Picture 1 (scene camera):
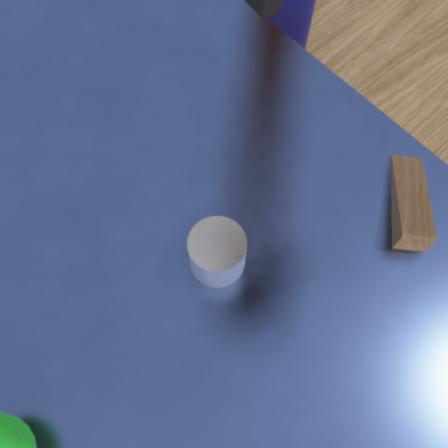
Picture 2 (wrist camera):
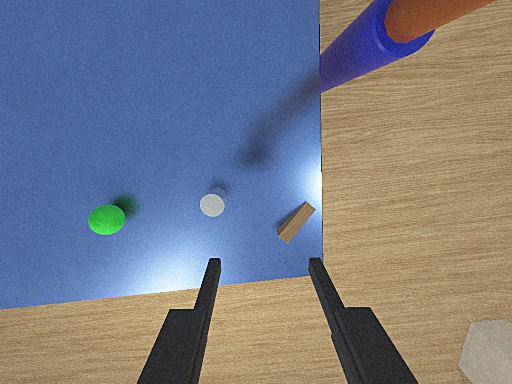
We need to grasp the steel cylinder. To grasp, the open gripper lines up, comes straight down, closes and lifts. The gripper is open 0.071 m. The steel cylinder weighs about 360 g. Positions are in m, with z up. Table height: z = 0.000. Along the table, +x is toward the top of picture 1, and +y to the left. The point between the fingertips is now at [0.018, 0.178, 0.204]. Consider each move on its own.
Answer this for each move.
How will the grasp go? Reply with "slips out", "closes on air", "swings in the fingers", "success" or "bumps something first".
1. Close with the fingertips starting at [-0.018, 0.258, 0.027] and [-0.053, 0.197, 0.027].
success
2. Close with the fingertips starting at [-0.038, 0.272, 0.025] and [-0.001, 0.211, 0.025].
slips out
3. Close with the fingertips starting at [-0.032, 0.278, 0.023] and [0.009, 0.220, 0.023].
closes on air
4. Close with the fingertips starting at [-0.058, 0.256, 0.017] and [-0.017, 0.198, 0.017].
success
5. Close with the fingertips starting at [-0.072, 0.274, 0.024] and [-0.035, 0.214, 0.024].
bumps something first
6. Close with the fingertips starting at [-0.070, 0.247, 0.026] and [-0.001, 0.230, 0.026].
success
